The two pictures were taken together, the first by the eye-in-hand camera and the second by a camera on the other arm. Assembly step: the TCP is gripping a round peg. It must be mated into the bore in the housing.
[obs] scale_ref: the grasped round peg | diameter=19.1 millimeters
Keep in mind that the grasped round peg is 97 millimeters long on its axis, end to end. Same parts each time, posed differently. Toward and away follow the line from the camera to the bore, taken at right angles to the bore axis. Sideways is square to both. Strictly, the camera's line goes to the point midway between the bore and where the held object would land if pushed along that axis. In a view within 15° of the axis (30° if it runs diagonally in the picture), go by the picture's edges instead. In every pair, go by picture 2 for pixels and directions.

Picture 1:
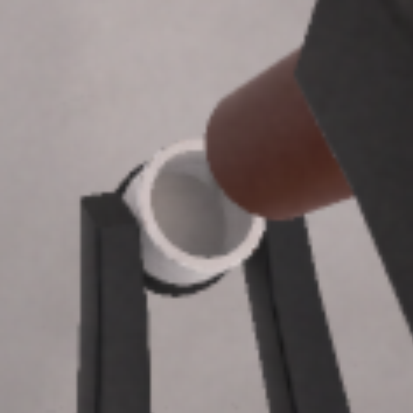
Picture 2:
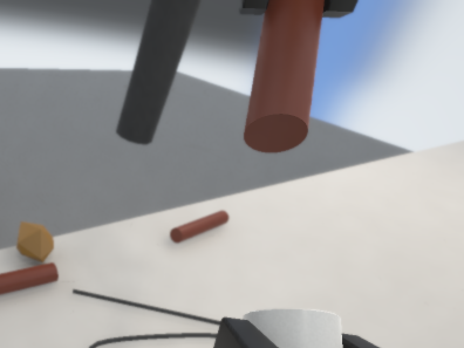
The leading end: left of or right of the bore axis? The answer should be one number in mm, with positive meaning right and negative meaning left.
-3.0

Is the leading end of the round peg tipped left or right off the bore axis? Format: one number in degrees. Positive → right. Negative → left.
-7

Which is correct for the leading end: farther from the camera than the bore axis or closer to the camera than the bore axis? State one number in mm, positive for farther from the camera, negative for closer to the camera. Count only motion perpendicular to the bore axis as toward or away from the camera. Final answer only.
-4.8

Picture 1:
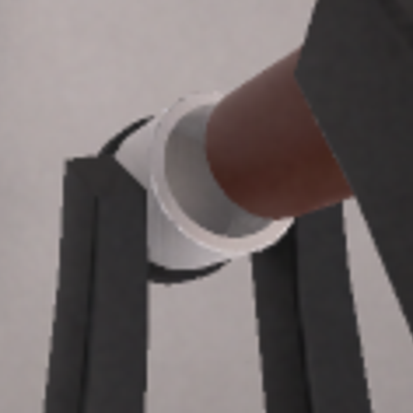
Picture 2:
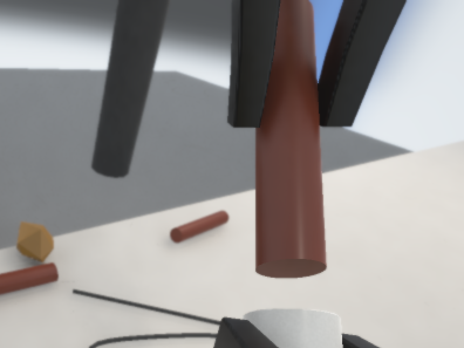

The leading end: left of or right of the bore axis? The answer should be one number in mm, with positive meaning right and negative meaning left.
0.4

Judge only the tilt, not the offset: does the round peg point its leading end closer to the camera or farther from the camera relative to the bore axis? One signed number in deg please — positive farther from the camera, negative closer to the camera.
0

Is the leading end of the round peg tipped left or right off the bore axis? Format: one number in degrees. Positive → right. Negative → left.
0

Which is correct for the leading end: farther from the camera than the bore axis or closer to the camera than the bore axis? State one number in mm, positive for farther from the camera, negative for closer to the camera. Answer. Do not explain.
0.0
